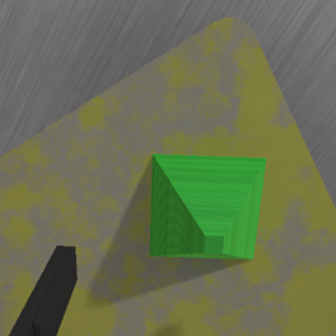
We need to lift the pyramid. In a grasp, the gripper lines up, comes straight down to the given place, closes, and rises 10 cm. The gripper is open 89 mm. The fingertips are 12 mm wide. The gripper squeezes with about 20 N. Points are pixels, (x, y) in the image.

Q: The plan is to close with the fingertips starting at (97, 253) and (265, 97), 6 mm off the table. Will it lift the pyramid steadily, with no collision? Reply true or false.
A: false
